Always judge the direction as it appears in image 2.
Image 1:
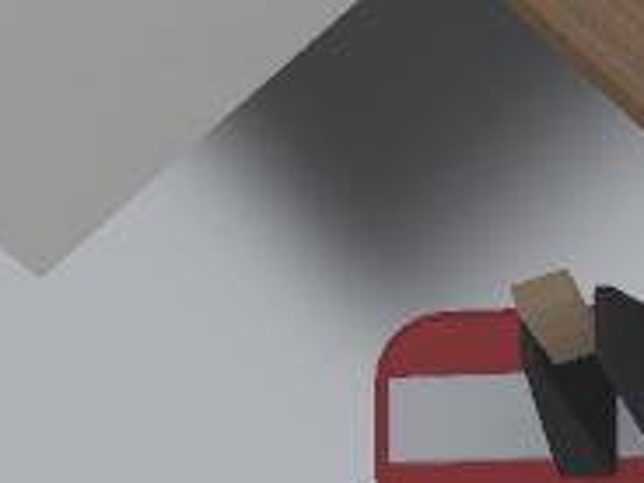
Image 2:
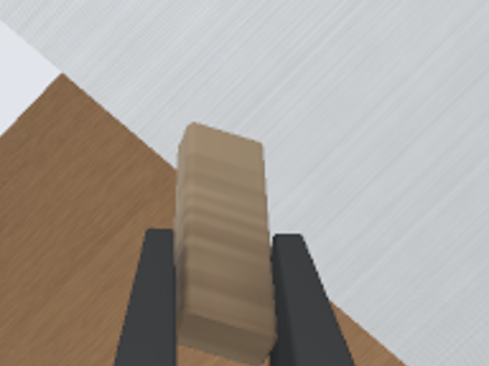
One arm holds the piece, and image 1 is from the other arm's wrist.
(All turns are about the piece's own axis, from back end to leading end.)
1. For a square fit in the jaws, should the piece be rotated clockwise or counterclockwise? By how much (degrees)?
Counterclockwise, 16.4 deg
